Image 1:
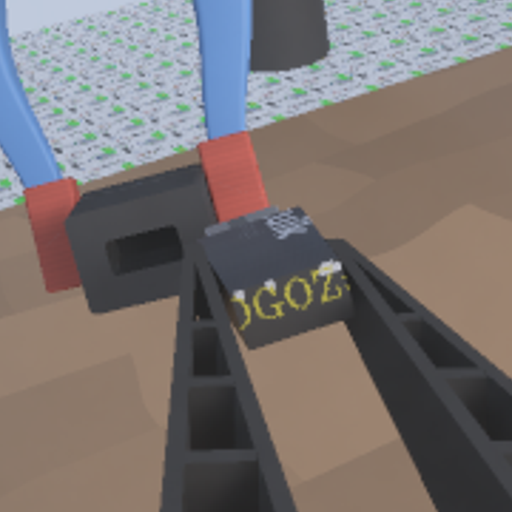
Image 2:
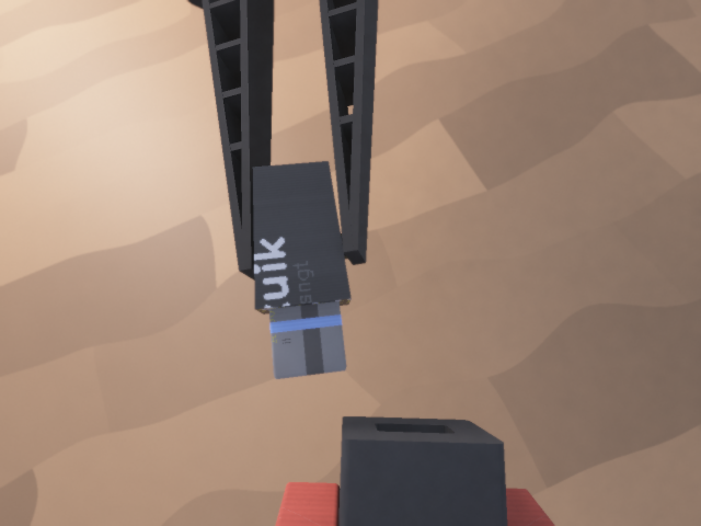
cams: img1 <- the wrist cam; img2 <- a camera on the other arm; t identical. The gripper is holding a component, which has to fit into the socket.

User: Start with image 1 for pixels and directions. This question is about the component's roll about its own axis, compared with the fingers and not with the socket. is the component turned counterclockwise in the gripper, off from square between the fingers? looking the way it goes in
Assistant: yes
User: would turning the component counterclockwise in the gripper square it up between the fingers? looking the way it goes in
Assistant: no
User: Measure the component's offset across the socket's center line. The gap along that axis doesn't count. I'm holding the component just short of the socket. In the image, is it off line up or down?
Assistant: up
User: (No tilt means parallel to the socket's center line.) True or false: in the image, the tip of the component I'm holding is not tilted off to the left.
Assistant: False
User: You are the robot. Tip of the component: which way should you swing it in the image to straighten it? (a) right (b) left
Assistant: a
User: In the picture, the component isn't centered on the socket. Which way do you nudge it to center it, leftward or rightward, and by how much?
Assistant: Leftward, 18.8 mm
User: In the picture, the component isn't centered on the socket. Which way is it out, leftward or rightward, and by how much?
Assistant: Rightward, 18.8 mm
